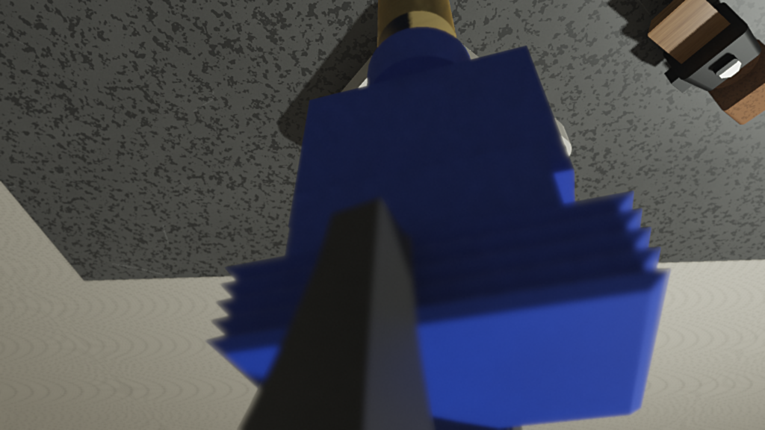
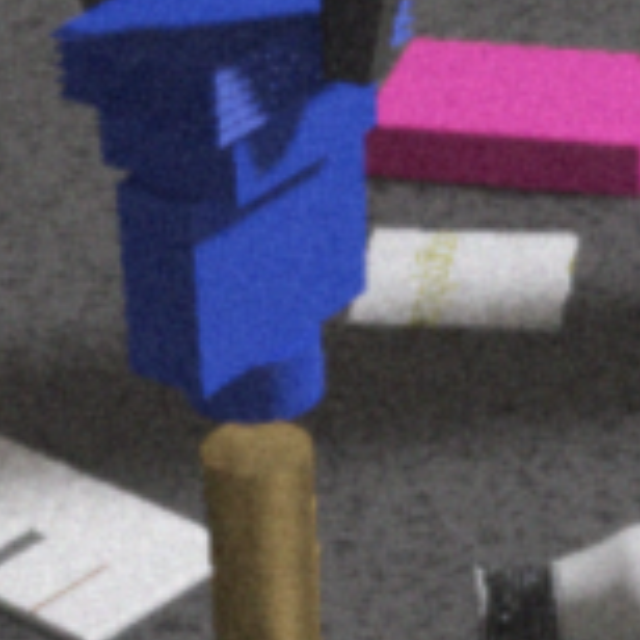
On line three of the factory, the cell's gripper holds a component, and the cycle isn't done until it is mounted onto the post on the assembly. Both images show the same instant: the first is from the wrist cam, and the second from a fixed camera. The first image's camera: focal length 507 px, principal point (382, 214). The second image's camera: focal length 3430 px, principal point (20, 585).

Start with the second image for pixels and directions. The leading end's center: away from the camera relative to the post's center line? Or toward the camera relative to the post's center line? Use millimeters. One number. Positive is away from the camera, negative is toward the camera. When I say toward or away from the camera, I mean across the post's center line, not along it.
0
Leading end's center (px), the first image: (419, 75)
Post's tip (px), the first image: (417, 49)
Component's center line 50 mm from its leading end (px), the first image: (436, 264)
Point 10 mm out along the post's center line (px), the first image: (419, 73)
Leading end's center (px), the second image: (253, 391)
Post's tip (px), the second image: (256, 447)
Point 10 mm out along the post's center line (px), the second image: (253, 394)
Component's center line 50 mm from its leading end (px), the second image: (238, 108)
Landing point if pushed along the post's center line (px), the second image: (256, 447)
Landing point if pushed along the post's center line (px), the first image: (417, 49)
